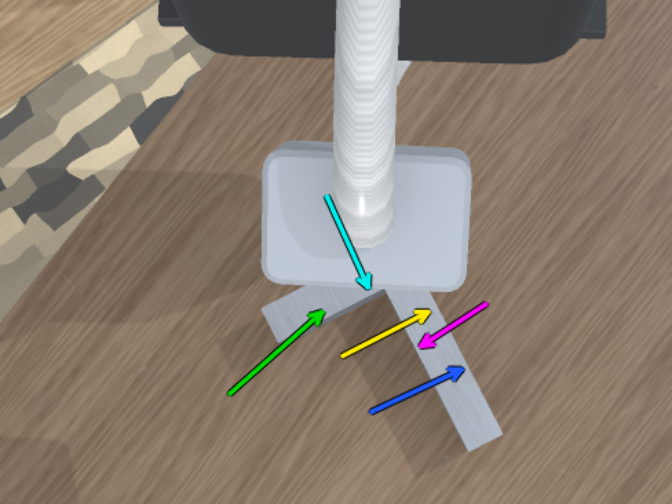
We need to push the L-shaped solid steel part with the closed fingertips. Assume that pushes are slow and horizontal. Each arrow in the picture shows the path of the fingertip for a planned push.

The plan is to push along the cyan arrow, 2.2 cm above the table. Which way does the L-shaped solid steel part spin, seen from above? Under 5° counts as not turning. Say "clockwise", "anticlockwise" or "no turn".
no turn
